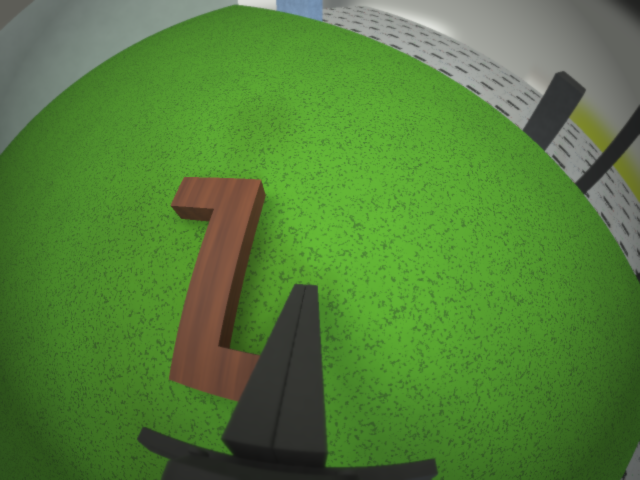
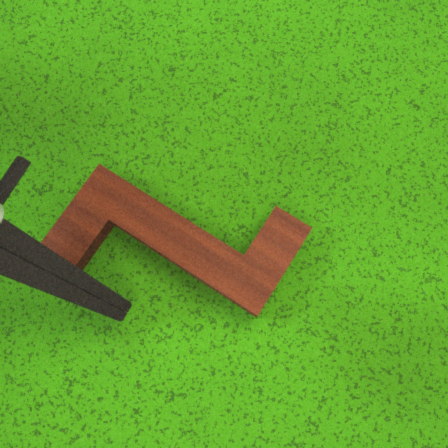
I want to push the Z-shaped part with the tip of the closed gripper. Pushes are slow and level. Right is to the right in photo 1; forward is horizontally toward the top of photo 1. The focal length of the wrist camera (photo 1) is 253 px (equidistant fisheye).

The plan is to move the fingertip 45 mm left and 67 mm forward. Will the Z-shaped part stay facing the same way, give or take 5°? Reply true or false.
false

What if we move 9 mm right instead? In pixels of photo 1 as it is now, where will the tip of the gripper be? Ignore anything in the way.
(323, 288)

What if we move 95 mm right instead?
(464, 283)

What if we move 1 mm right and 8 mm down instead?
(308, 292)

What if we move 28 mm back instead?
(305, 339)

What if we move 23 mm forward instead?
(307, 250)

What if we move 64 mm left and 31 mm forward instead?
(206, 237)
